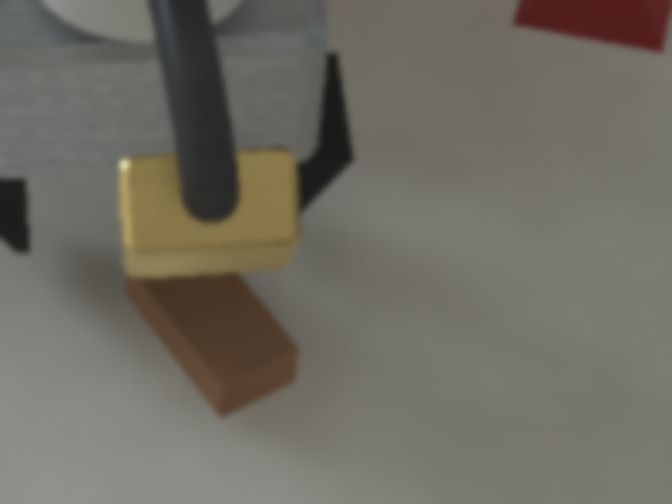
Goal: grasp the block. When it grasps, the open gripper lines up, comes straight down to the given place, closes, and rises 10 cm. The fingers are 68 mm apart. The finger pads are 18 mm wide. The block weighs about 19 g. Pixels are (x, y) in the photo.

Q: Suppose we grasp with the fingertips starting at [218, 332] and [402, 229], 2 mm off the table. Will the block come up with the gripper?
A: No.
